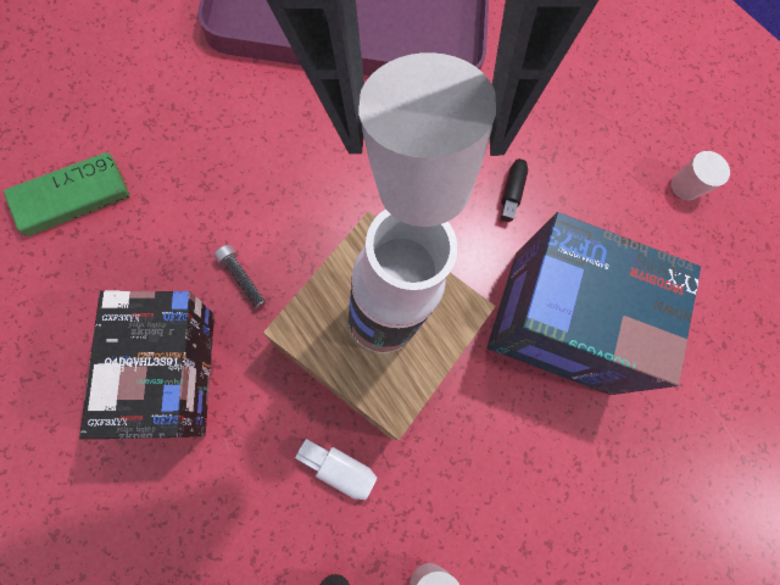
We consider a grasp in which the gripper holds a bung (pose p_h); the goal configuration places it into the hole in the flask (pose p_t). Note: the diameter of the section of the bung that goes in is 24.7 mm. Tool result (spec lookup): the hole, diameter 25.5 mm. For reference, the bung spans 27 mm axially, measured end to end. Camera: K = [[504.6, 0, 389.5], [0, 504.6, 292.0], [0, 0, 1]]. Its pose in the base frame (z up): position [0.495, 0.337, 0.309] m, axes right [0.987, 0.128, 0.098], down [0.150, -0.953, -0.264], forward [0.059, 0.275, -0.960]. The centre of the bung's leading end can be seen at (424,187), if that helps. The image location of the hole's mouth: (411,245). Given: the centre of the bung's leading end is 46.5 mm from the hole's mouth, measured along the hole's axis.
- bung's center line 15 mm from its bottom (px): (425,144)
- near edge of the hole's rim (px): (399,279)
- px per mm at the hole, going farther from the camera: 2.8
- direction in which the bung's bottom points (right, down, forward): [0.05, 0.41, 0.91]
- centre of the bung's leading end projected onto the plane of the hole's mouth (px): (401,253)
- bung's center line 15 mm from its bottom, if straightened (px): (436,153)
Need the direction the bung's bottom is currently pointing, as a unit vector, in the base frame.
[0.16, -0.14, -0.98]
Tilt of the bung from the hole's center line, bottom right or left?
right
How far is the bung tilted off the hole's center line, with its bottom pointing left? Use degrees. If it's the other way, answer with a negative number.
-11
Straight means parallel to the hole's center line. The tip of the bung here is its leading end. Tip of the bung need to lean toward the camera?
No
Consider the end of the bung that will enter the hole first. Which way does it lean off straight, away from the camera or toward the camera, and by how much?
Toward the camera, 6°
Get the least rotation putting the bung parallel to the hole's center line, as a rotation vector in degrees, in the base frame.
[8, 9, 0]
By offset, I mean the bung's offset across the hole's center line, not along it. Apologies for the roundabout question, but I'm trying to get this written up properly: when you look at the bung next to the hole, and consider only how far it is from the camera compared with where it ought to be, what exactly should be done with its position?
Move it farther from the camera
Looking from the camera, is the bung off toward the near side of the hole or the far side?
Near side
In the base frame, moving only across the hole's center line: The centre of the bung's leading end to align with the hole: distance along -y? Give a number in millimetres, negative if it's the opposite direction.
-3.4
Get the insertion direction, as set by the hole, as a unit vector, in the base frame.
[0.00, 0.00, -1.00]
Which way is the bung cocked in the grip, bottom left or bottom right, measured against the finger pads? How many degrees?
0 degrees
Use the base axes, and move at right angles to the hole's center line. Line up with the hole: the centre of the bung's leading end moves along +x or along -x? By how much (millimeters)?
3.1 mm +x
